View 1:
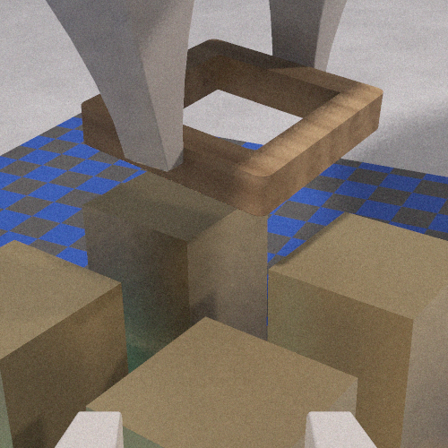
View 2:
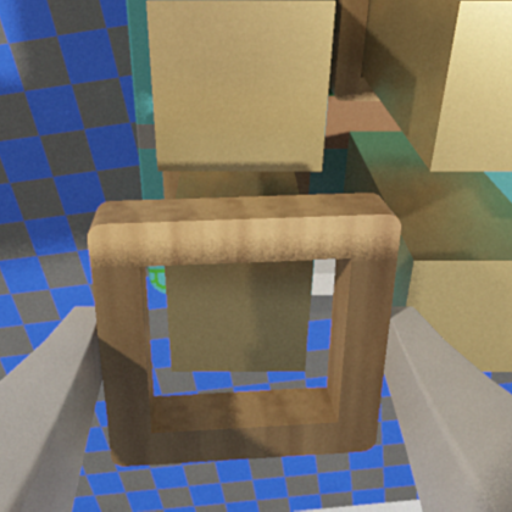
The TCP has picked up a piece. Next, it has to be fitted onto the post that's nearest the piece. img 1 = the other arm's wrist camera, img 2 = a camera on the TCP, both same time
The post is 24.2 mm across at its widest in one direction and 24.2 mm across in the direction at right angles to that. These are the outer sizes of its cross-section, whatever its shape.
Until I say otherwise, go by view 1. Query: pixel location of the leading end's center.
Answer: x=233, y=135

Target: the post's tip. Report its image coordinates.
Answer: x=175, y=197

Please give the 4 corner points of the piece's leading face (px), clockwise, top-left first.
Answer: x=79, y=143, x=211, y=71, x=381, y=127, x=262, y=220

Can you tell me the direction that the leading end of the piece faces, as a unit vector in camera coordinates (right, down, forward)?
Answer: [-0.01, 0.83, 0.56]

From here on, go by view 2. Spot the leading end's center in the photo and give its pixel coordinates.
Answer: x=241, y=318

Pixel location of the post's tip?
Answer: x=238, y=319

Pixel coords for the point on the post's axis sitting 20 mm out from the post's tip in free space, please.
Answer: x=240, y=416

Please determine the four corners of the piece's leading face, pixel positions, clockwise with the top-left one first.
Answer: x=95, y=200, x=383, y=191, x=360, y=414, x=117, y=428

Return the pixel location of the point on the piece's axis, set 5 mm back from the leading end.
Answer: x=244, y=341

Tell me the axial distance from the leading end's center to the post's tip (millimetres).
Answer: 15.1 mm

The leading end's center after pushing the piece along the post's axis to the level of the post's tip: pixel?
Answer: x=240, y=255

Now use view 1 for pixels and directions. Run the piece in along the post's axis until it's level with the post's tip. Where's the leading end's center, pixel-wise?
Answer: x=234, y=216

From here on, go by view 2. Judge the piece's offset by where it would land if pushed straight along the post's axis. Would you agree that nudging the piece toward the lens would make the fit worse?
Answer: Yes

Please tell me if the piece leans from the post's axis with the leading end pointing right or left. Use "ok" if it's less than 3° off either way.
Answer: left

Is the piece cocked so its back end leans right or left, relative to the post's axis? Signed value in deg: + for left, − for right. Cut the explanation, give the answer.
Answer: -4

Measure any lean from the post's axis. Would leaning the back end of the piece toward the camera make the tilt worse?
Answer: Yes
